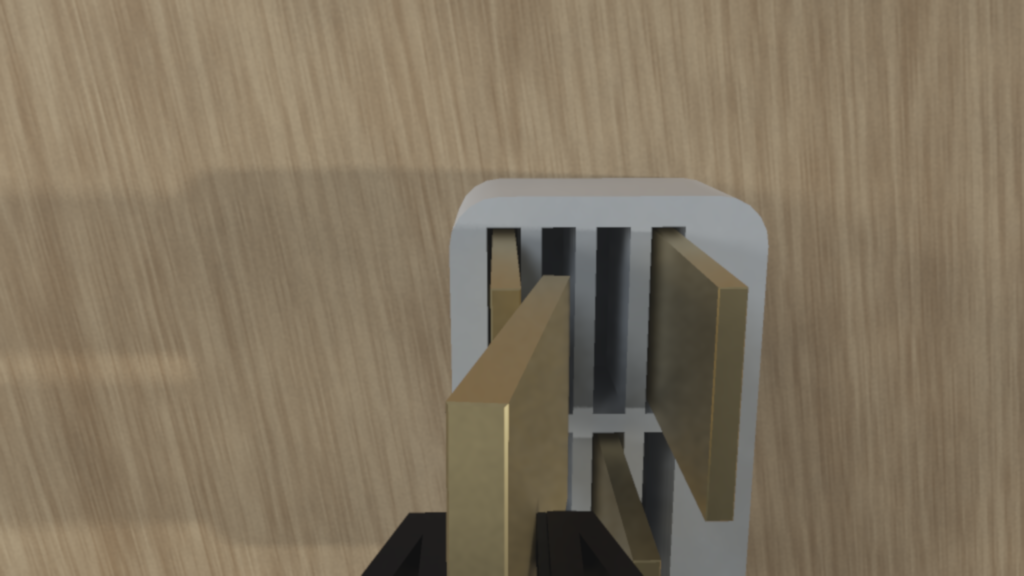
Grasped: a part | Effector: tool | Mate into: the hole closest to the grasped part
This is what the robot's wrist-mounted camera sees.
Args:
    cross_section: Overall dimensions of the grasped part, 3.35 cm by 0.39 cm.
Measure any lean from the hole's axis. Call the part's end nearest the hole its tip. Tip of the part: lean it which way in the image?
Left
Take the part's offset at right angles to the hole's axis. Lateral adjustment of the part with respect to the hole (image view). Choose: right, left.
Right
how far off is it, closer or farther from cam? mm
farther, 0.7 mm
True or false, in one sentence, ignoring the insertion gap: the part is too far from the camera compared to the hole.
True, it is too far from the camera.
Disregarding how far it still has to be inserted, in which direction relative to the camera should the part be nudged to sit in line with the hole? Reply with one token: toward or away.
toward
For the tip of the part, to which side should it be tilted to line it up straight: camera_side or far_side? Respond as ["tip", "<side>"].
["tip", "camera_side"]
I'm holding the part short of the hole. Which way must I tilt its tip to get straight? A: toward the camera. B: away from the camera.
A
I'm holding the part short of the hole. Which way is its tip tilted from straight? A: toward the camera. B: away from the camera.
B
